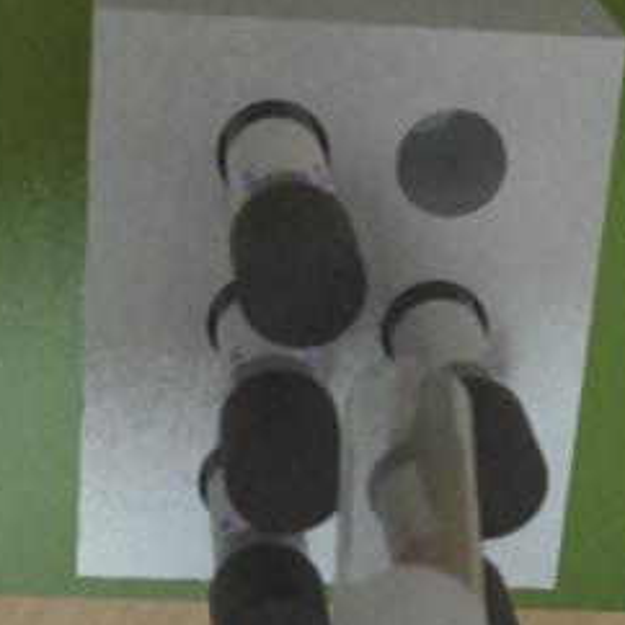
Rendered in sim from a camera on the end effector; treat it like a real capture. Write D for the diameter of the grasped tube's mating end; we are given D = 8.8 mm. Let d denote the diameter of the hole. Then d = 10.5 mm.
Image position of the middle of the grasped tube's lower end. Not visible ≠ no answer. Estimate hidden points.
[406, 409]

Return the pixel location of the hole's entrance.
[451, 164]

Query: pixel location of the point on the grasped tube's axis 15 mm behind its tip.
[407, 509]

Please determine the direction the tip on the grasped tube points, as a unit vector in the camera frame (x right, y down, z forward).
[0.01, -0.48, 0.88]

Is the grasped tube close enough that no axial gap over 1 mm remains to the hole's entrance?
no

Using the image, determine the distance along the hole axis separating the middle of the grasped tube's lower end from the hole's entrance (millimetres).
63.5

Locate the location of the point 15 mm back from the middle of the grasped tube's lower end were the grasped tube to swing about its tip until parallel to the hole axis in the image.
[434, 504]

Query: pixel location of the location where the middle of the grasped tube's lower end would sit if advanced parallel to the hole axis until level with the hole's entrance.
[326, 134]

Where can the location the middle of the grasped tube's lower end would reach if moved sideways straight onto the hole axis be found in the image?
[573, 444]

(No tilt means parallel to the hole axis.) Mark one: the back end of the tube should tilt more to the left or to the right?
right

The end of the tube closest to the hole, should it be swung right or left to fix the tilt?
It should be swung left.

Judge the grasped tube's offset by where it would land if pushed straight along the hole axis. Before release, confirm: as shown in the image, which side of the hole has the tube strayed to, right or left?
Left

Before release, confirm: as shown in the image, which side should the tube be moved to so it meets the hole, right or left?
Right

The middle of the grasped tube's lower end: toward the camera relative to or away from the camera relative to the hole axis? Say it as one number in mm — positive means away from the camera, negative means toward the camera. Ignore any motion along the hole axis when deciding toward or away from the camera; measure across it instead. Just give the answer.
-6.9

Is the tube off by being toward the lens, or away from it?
Toward the lens, 6.9 mm.
